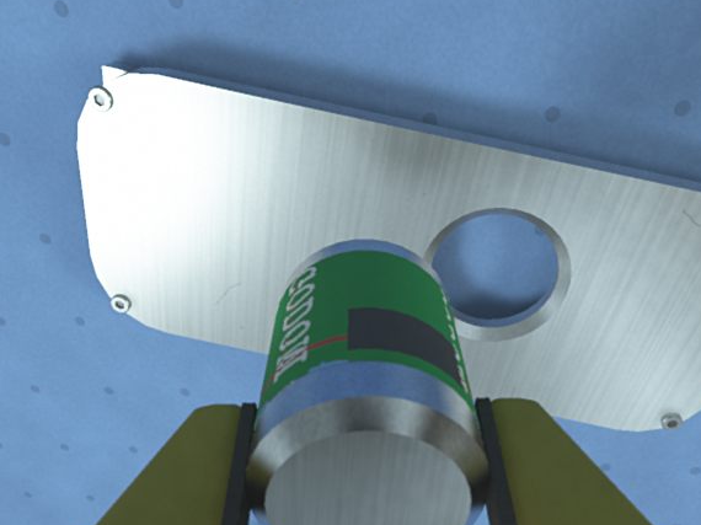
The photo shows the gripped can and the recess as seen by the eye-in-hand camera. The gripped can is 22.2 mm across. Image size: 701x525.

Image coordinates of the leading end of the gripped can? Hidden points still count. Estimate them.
[363, 312]
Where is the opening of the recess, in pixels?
[493, 279]
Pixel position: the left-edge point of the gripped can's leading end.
[294, 312]
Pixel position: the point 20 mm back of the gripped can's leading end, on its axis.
[365, 406]
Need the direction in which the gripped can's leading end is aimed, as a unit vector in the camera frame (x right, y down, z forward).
[-0.01, -0.61, 0.79]
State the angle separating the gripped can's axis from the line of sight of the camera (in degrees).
30
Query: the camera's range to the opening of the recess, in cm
12.4 cm
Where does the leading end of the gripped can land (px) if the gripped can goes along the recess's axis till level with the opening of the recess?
[392, 201]
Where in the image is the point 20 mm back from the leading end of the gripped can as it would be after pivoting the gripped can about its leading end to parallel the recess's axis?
[338, 408]
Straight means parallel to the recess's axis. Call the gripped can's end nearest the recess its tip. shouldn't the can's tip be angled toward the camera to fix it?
yes
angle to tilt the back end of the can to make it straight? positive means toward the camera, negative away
-2°
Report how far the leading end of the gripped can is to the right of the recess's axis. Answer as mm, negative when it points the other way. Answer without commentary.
-19.5
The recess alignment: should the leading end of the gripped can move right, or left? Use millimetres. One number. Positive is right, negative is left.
19.5
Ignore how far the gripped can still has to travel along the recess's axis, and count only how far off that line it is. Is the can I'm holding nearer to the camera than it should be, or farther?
It's nearer than it should be.
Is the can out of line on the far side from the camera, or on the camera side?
On the camera side, 13.8 mm.
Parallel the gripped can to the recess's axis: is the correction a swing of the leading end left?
No
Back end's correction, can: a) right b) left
b
